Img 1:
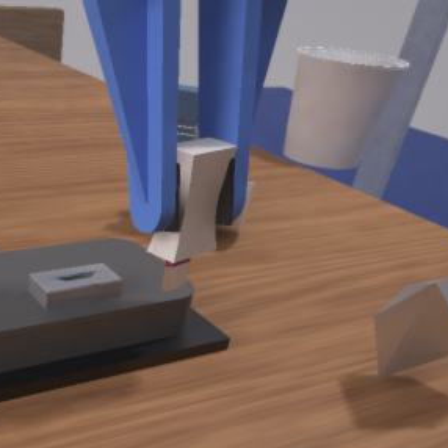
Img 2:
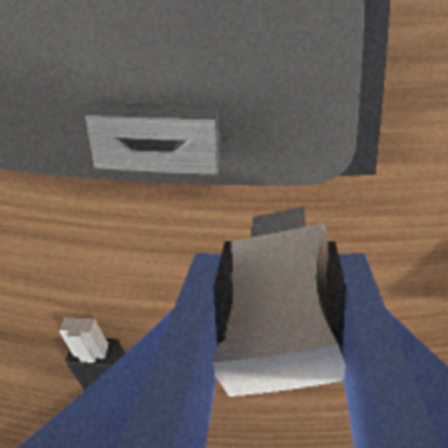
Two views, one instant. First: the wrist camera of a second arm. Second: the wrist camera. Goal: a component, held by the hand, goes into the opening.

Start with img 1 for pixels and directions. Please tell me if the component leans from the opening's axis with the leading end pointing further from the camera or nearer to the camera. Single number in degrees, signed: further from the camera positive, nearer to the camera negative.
-1
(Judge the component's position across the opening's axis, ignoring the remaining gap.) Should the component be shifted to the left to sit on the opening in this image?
Yes
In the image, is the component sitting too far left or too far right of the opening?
Right
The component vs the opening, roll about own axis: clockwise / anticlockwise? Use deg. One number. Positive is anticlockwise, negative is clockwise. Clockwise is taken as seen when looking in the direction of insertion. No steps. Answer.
15
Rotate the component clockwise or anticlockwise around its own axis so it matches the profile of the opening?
clockwise
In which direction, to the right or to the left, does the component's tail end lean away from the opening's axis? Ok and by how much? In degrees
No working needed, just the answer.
0 degrees
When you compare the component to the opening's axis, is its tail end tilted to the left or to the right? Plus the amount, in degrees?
0 degrees
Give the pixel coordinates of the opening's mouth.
x=76, y=276
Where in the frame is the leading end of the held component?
x=174, y=287
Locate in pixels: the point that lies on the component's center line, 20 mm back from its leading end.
x=186, y=225
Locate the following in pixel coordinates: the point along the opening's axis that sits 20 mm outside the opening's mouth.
x=82, y=214
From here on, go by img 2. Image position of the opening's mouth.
x=151, y=146
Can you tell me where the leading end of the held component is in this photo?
x=278, y=214
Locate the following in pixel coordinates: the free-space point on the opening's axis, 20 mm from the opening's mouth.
x=128, y=207
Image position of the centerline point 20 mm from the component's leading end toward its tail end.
x=279, y=279
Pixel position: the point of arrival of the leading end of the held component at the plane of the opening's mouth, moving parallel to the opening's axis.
x=278, y=213
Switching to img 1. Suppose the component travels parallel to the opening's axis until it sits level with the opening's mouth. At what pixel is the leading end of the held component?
x=174, y=287
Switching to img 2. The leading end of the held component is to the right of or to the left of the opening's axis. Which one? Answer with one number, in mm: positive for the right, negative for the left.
28.9
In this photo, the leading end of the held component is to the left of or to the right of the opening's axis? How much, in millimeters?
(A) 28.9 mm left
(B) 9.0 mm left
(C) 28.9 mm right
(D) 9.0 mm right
C
